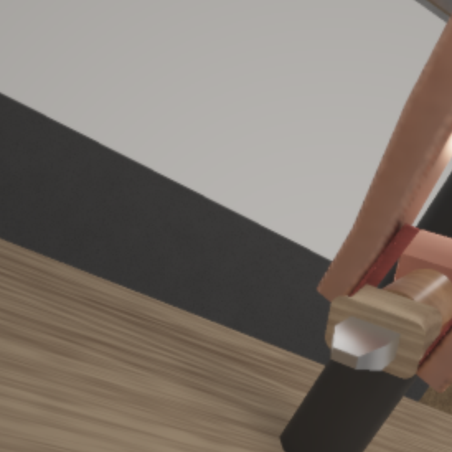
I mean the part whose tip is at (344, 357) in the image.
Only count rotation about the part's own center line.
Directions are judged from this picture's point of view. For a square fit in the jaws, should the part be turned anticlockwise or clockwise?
Clockwise

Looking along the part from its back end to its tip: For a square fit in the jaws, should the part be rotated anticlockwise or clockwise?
Anticlockwise
